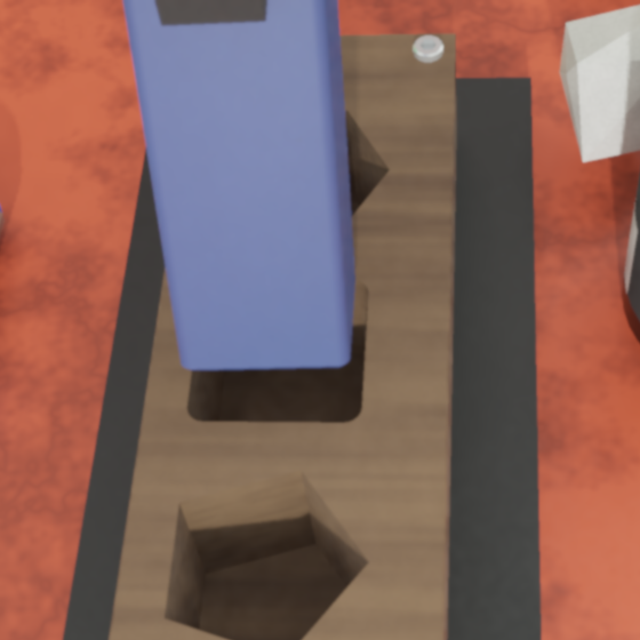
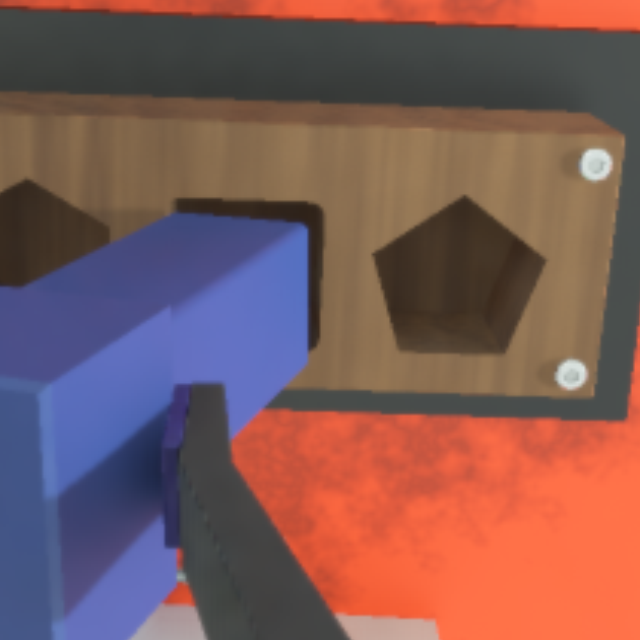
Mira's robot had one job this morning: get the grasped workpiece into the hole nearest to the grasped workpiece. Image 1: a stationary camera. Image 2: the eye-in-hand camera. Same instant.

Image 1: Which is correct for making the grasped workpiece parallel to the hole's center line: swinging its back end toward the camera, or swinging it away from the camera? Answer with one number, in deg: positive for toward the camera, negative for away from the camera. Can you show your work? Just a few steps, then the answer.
Leading end at [271, 325]
50 mm back along its center line: [242, 54]
If it were straight, that would be at [230, 124]
The difference has a component of 81.7 px away from the camera
At about 4.83 px/mm, that's 81.7 / 4.83 = 16.9 mm
Its back end leans asin(16.9 / 50) = 20° that way, so its leading end points toward the camera
Answer: 20

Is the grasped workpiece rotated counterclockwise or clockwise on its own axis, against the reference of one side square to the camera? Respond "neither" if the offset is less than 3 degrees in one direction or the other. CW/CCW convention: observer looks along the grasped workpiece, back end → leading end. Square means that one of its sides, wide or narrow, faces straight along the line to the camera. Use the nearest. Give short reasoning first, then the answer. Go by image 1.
Across its leading end, its midline runs from [197, 326] to [346, 323]
Square to the camera, that would run from [197, 332] to [346, 317]
So it's rolled about 8° clockwise
Answer: clockwise

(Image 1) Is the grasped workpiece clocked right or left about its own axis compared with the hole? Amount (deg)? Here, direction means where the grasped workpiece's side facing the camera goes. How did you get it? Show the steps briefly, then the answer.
Across its leading end, its midline runs from [197, 326] to [346, 323]
Matched to the hole, that would run from [198, 325] to [346, 324]
So it's rolled about 2° right
Answer: 2 degrees right

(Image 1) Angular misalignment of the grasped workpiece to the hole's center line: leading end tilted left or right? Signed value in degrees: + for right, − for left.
-4

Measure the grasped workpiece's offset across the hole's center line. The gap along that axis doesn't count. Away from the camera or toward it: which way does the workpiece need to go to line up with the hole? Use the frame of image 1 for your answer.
toward

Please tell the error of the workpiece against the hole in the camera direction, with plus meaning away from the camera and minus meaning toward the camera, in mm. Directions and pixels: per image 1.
+0.8 mm

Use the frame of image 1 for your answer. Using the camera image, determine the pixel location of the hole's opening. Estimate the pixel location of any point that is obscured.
[279, 348]

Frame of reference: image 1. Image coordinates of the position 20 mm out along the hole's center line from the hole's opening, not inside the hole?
[266, 280]

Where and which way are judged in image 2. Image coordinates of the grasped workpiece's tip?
[239, 289]

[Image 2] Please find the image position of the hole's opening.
[243, 276]

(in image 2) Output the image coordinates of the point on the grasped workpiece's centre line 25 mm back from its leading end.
[185, 327]

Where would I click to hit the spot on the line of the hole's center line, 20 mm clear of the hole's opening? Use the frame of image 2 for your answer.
[241, 307]

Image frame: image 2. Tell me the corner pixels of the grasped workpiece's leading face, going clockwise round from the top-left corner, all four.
[175, 216], [304, 228], [303, 361], [178, 346]

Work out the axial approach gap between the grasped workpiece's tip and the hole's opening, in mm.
6.3

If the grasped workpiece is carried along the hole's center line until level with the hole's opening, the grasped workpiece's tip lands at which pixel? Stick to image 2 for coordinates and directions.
[240, 279]

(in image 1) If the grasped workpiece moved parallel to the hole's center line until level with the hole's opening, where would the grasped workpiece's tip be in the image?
[276, 345]

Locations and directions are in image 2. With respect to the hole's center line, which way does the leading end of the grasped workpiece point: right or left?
right

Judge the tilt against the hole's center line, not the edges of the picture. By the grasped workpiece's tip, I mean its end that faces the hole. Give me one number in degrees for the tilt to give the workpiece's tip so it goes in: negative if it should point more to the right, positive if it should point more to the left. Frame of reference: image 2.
+20°
